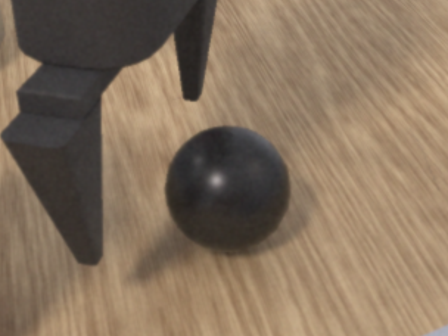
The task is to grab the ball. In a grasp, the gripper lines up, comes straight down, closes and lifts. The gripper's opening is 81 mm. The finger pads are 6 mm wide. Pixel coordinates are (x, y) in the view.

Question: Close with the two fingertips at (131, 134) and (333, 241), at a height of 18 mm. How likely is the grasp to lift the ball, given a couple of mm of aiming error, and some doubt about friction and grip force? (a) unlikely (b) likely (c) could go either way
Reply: b
